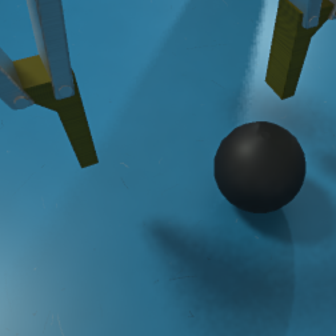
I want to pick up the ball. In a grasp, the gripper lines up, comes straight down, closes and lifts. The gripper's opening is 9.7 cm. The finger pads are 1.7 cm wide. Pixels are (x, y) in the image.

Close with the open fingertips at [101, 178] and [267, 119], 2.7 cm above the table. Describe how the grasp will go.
A finger catches its edge, and pushes it aside.
